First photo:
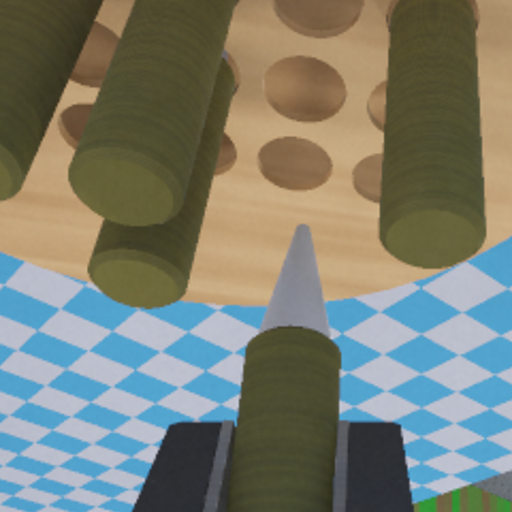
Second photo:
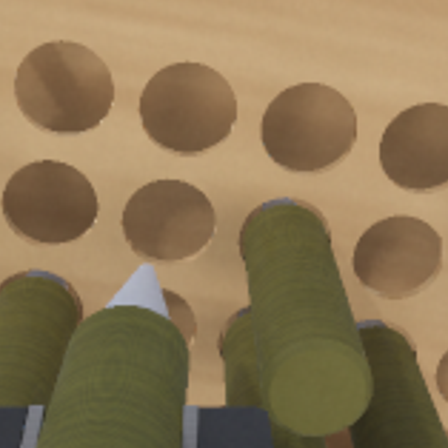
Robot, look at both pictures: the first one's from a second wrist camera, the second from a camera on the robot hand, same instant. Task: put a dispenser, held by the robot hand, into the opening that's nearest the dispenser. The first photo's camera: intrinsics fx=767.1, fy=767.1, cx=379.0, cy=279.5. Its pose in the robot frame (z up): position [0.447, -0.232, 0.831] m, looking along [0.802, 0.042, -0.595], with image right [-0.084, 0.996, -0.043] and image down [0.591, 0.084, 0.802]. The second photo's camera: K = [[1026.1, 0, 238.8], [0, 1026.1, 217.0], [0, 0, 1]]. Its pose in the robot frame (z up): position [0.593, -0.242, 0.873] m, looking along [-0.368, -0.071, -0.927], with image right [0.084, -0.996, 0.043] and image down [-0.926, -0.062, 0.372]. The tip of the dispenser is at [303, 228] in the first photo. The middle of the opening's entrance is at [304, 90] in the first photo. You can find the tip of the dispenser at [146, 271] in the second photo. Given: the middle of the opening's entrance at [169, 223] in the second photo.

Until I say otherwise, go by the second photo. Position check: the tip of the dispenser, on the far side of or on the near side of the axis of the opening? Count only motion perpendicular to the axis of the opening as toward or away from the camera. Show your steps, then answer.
The second photo: tip at [146, 271], opening at [169, 223]
The first photo: tip at [303, 228], opening at [304, 90]
Let g be the gap along the axis, d the offset away from the second photo's camera, and s the offset to the right in the second photo
s ≈ -2.6 mm
In the second photo it looks 6.3 mm out along the axis: 0.38 g + 0.93 d + 0.02 s = 6.3
In the first photo it looks 20.4 mm out along the axis: 0.65 g - 0.76 d + 0.08 s = 20.4
Solving: g = 26.9 mm, d = -4.1 mm
Answer: Near side
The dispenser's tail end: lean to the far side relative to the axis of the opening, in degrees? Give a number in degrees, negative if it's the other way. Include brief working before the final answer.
Tip at [146, 271]
30 mm back along its center line: [120, 397]
If it were straight, that would be at [133, 398]
The difference has a component of 0.2 px to the far side
At about 8.68 px/mm, that's 0.2 / 8.68 = 0.0 mm
Its tail end leans asin(0.0 / 30) = 0° that way
Answer: 0
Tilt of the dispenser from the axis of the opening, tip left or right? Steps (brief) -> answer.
Tip at [146, 271]
30 mm back along its center line: [120, 397]
If it were straight, that would be at [133, 398]
The difference has a component of 12.9 px left
At about 10.1 px/mm, that's 12.9 / 10.1 = 1.3 mm
Its tail end leans asin(1.3 / 30) = 2° that way, so its tip points right
Answer: Right
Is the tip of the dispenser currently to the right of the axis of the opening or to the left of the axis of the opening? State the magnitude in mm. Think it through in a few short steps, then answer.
Tip at [146, 271], opening at [169, 223]
Gap along the axis ≈ 27.0 mm
Pushed straight in, it lands at [153, 196]
Its miss has a component of 17.3 px left
Scale that way ≈ 6.61 px/mm
Offset = 17.3 / 6.61 = 2.6 mm
Answer: Left, 2.6 mm
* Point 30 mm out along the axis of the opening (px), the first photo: [283, 223]
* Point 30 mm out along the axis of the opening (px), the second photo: [164, 313]
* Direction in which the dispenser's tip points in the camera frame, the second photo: [0.00, -0.37, 0.93]
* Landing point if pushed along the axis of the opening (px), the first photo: [318, 111]
